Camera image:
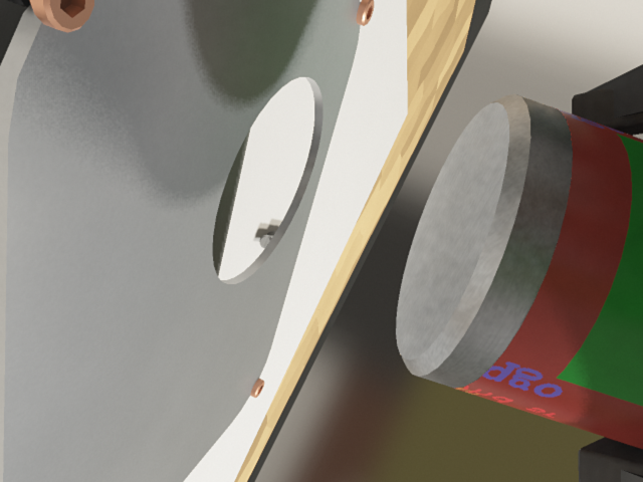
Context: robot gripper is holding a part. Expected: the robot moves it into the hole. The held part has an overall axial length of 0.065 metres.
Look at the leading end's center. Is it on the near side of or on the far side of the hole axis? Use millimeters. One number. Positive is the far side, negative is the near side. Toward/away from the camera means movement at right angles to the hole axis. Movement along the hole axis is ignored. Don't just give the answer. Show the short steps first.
Leading end at (444, 231), hole at (273, 184)
Gap along the axis ≈ 42.4 mm
Pushed straight in, it lands at (225, 141)
Its miss has a component of 59.8 px to the near side
Scale that way ≈ 1.84 px/mm
Offset = 59.8 / 1.84 = 32.5 mm
=> -32.5
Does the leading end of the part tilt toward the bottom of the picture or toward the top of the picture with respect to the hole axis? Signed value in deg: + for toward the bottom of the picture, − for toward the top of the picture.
+4
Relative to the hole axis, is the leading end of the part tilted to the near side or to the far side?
near side
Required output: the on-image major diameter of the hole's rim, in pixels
221 px
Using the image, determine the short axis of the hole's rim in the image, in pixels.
77 px
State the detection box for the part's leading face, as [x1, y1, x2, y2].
[396, 102, 508, 359]
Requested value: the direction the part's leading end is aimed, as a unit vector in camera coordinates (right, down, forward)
[-0.95, -0.32, -0.06]
